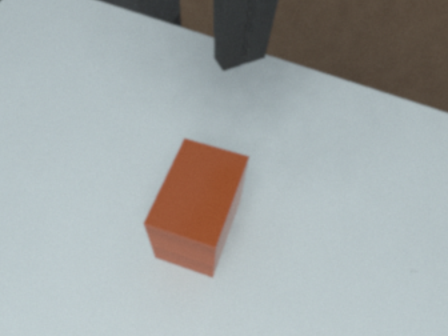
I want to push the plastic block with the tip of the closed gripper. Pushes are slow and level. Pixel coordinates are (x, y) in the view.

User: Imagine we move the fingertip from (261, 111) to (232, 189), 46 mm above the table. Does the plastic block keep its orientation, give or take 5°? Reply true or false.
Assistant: false

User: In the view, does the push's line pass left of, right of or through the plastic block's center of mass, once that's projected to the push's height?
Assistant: Right of it

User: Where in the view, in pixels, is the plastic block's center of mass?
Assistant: (199, 210)

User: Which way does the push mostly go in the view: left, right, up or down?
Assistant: down
